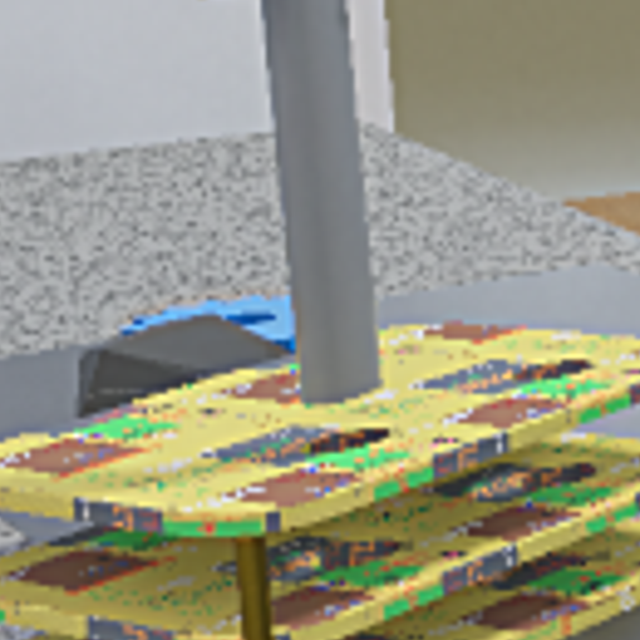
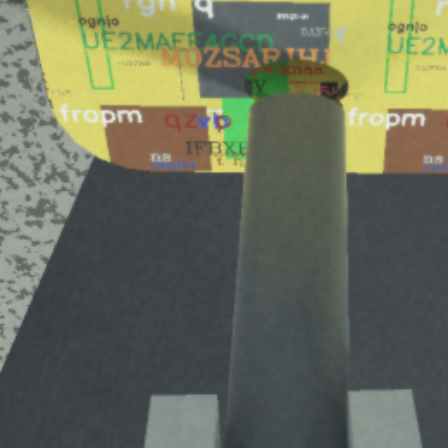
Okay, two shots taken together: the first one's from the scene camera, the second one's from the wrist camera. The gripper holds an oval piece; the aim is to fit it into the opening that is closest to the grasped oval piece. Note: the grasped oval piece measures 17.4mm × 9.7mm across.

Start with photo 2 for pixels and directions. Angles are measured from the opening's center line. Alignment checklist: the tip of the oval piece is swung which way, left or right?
right
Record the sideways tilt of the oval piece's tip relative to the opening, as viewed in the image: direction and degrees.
Right, 2°
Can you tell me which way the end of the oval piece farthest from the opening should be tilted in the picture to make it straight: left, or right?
Right
